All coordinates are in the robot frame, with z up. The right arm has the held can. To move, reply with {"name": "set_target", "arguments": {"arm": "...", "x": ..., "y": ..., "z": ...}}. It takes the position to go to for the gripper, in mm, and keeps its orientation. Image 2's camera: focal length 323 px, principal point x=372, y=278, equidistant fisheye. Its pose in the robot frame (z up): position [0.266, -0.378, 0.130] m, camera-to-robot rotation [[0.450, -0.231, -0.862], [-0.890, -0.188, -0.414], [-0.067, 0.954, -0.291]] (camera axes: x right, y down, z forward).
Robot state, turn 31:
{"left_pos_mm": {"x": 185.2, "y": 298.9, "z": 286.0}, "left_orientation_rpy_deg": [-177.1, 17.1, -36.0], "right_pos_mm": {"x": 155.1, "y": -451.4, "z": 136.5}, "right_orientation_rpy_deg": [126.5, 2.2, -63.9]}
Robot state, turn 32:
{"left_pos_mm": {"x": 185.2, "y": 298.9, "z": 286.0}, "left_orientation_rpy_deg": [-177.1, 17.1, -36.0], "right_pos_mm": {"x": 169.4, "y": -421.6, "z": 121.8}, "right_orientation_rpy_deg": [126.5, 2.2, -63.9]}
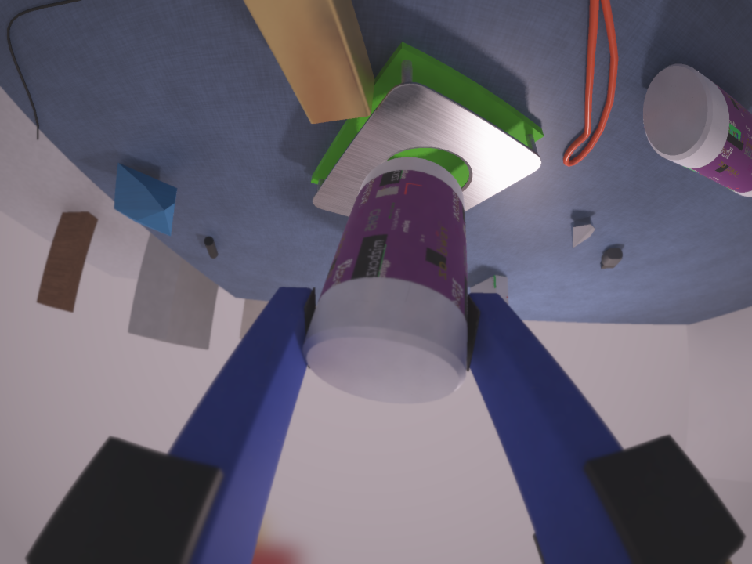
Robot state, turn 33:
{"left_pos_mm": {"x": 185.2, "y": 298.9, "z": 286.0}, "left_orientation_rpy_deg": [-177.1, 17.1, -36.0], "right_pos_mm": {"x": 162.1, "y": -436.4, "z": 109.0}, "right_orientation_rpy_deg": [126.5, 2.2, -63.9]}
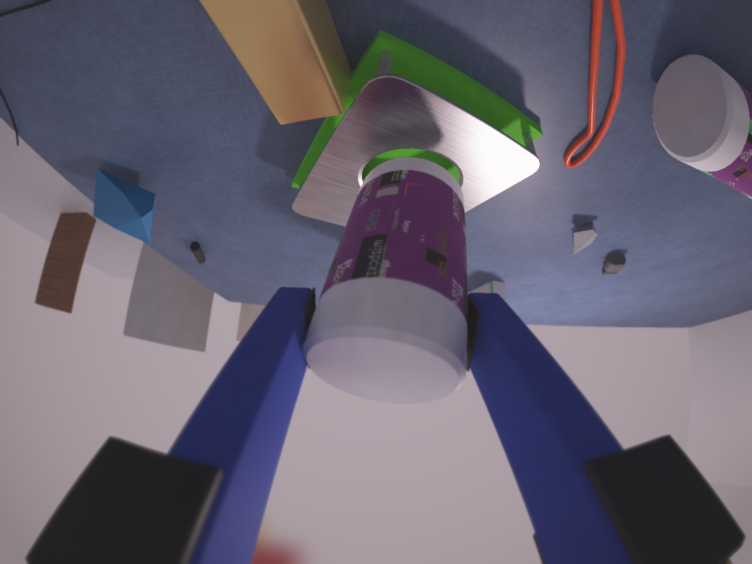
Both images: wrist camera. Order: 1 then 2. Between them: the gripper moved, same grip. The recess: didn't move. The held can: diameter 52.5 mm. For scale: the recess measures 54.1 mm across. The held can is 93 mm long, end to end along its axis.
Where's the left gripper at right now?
{"x": 185.2, "y": 298.9, "z": 286.0}

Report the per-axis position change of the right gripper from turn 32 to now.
{"x": -7.3, "y": -14.8, "z": -12.8}
